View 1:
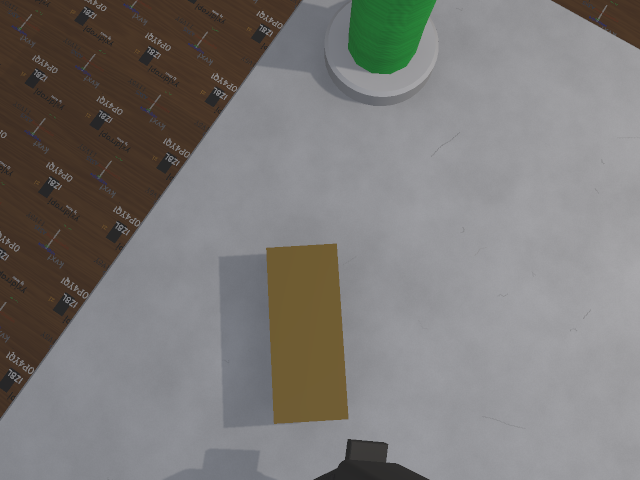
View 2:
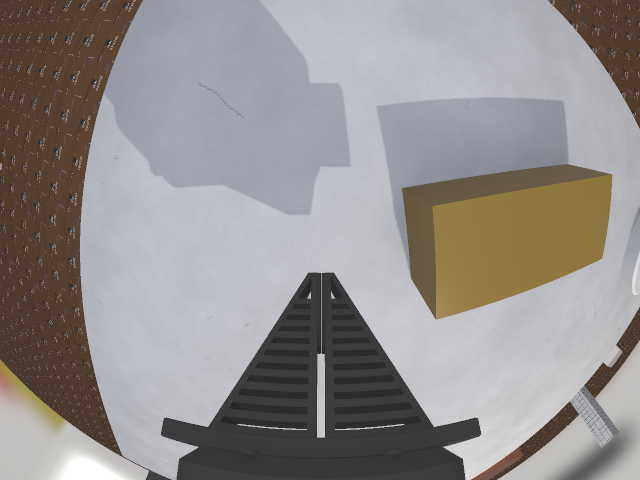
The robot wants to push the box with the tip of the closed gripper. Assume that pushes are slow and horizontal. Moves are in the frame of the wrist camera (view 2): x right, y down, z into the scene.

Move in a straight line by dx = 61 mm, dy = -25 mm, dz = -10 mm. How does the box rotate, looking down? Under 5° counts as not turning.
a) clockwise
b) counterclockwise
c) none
a

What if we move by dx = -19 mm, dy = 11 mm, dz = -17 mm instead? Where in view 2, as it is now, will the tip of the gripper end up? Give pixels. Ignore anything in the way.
[267, 316]

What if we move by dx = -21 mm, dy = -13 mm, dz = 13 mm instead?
[275, 245]

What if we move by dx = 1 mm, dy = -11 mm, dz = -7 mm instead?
[324, 252]

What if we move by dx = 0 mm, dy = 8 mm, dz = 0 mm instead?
[321, 298]

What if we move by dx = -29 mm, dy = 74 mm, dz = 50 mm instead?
[276, 377]

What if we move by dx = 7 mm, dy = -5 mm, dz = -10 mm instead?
[339, 270]
